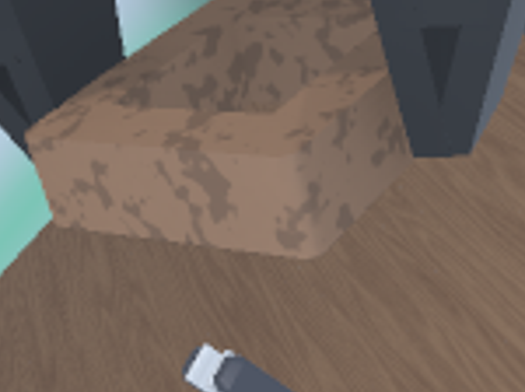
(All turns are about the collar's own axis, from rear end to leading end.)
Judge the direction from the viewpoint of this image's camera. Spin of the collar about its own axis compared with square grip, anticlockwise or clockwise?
clockwise
